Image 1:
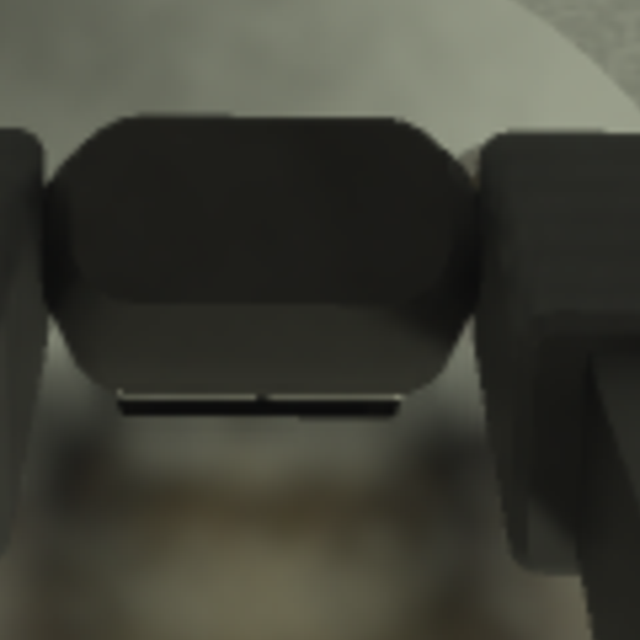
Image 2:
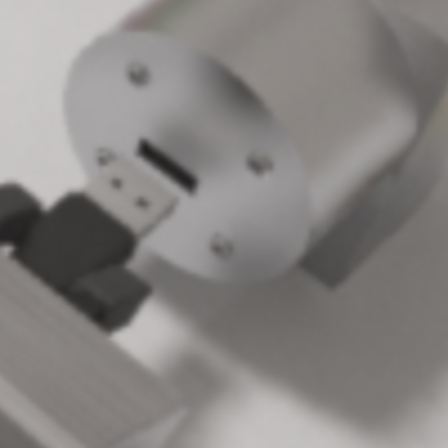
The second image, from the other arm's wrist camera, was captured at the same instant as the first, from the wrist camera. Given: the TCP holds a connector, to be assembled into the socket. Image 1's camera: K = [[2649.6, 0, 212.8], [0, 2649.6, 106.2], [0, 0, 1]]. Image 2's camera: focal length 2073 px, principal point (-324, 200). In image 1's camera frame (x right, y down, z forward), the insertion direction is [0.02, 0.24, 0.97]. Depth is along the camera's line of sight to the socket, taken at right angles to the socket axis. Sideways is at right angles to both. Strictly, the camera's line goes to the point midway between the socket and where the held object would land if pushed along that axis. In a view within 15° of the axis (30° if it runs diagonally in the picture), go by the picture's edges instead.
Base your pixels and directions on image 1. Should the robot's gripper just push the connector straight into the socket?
Yes. It's lined up and straight, so guide it straight in.

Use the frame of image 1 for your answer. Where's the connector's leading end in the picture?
(260, 345)

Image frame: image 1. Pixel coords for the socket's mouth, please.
(258, 362)

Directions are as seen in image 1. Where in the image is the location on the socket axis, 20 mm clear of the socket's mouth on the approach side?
(258, 285)

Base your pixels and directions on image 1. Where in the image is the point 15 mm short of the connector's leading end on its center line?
(260, 285)

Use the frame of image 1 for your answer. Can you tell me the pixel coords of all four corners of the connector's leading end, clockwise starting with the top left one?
(118, 291), (403, 293), (404, 400), (116, 398)

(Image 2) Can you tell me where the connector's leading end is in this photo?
(147, 182)

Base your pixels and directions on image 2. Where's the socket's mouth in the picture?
(167, 166)

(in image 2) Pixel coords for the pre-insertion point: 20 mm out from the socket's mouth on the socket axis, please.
(91, 233)

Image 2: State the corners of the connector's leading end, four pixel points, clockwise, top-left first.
(122, 152), (180, 196), (173, 213), (116, 169)

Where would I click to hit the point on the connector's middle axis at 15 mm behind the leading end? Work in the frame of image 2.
(90, 232)

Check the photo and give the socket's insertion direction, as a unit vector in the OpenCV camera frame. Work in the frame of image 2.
[0.71, -0.54, 0.45]

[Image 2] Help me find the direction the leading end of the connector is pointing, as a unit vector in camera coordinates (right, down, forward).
[0.71, -0.54, 0.45]

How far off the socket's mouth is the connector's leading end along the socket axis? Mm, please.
5.1 mm

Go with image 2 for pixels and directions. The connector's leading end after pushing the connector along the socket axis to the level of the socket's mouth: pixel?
(166, 166)

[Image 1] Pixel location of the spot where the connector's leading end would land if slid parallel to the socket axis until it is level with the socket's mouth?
(260, 362)

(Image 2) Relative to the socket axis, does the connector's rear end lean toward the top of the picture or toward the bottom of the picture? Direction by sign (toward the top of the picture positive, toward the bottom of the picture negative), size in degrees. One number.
0
